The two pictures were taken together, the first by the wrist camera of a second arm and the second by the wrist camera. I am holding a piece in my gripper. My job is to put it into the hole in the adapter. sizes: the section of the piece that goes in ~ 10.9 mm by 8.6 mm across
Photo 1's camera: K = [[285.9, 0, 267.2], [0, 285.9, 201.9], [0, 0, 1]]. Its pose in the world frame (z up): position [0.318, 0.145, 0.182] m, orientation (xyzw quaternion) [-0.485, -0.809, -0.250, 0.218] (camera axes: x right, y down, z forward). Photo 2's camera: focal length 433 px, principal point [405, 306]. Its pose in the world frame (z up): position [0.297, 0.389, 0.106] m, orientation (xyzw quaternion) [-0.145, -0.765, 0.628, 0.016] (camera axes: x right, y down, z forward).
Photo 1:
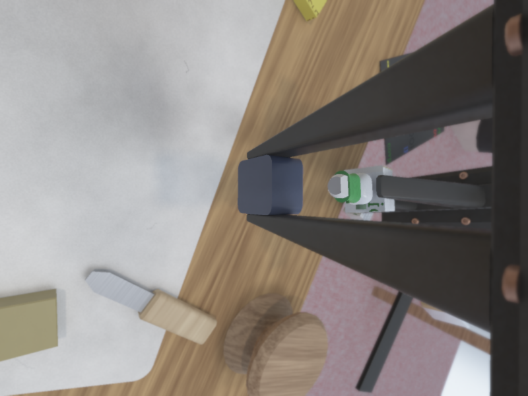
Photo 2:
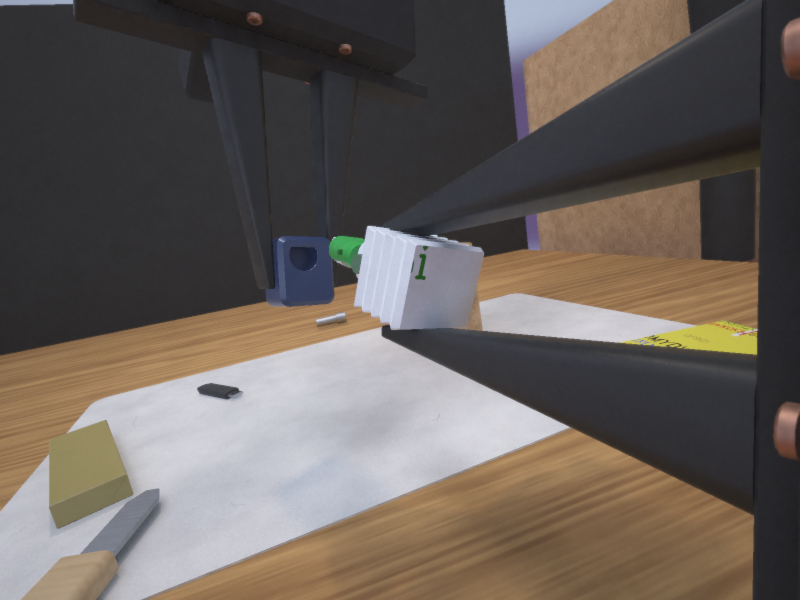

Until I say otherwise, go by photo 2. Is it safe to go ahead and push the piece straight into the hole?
No. Swing the piece's tail end 17° up in the image and 5° farther from the camera, pivoting on its tip. Twist it 4° counterclockwise, as seen from its tail end. Move the piece 0.8 mm down in the image and 3.1 mm closer to the camera. Then push it straight in.
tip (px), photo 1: [335, 185]
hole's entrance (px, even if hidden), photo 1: [293, 190]
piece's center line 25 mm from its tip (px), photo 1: [357, 188]
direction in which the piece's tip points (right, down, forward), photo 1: [-0.63, -0.02, -0.78]
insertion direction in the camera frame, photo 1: [-0.83, 0.00, -0.56]
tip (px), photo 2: [341, 245]
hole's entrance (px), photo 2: [304, 255]
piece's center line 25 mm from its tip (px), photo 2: [381, 263]
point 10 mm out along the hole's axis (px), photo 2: [316, 253]
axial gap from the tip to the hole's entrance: 23.1 mm
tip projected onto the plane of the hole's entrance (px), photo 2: [310, 252]
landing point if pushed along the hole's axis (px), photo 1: [296, 183]
